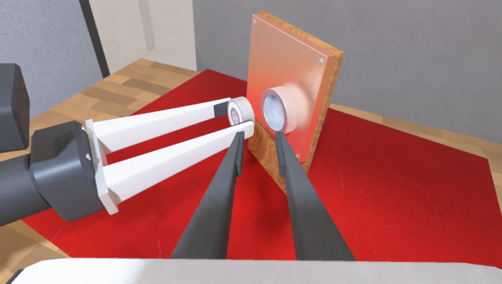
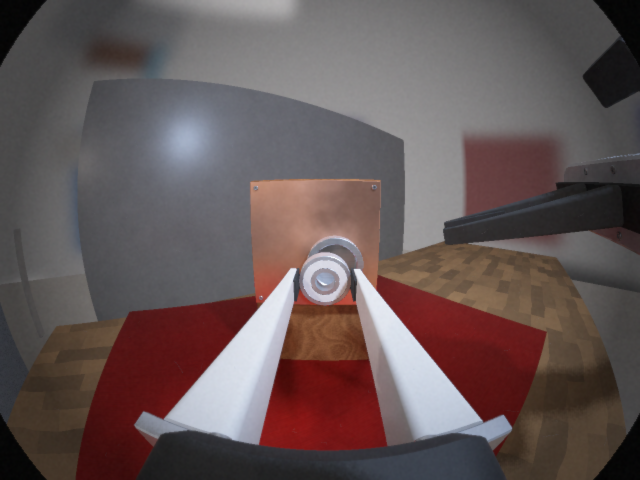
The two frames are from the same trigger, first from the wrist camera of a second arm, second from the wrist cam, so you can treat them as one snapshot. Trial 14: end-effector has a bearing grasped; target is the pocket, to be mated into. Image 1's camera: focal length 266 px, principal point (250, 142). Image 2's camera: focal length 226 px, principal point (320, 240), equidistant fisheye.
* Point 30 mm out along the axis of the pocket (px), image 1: (245, 120)
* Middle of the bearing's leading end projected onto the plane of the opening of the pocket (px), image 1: (268, 108)
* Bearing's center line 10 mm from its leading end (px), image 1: (236, 117)
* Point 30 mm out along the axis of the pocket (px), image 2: (336, 278)
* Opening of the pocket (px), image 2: (335, 266)
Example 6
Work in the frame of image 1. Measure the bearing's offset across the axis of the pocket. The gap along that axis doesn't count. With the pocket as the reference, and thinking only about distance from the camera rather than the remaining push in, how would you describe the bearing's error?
Further from the camera than the target
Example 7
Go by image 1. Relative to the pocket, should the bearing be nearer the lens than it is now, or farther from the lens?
Nearer
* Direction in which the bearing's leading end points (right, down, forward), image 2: [0.01, -0.16, 0.99]
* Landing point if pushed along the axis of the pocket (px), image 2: (325, 266)
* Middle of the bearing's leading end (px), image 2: (325, 276)
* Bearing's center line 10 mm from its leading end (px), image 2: (325, 281)
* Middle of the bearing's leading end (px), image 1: (245, 114)
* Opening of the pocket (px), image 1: (272, 112)
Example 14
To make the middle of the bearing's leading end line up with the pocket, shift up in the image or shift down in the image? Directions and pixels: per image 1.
Down
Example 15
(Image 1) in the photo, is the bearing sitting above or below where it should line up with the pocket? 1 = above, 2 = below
1
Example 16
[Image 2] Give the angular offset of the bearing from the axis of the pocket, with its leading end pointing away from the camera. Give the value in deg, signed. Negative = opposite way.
-0.1
